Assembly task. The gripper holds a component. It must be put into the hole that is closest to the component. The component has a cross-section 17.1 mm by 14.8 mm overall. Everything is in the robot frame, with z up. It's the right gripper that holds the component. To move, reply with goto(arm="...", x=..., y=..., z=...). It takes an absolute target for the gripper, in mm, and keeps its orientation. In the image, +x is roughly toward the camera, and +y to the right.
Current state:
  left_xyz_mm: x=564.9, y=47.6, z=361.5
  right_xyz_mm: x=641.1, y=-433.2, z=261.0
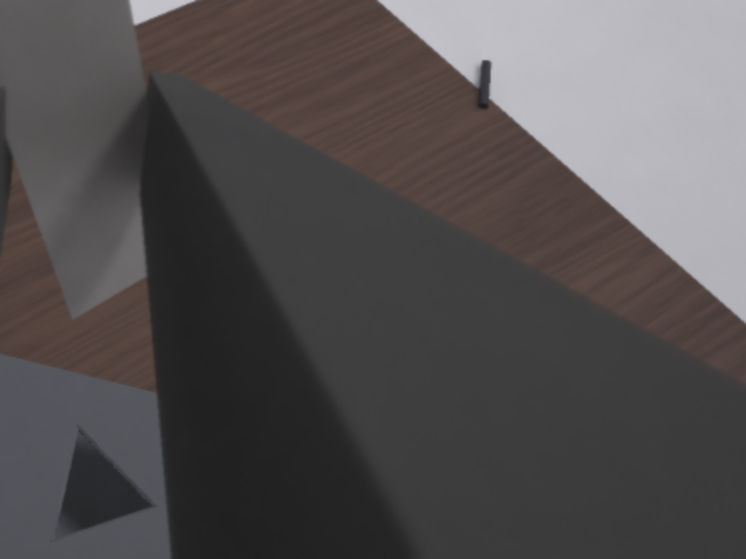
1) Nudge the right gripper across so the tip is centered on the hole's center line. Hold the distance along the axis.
goto(arm="right", x=647.8, y=-438.1, z=261.0)
